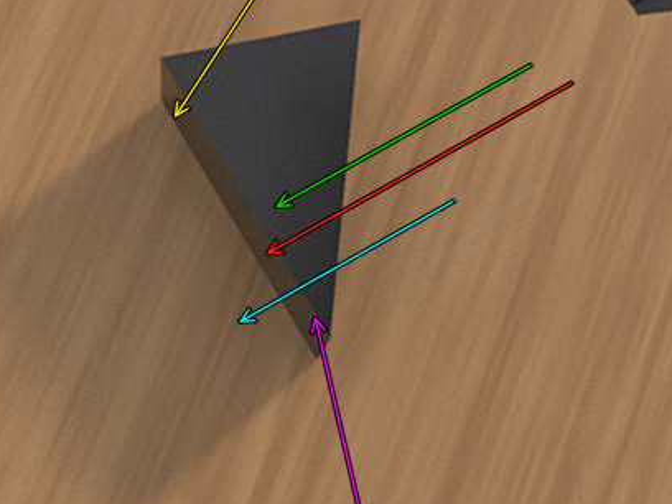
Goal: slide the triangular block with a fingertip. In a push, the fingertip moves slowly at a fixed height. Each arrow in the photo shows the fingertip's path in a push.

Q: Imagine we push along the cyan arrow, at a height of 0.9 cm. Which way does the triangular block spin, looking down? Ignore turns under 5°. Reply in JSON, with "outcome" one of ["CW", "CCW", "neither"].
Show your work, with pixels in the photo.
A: The push goes from (453, 201) to (240, 321).
In the photo, it goes mostly left.
The center of mass is at (278, 154). Projected to the push's height, it's at (277, 158).
The push's line passes below the center of mass.
Pushing left, below the center of mass, turns it clockwise.
Answer: {"outcome": "CW"}
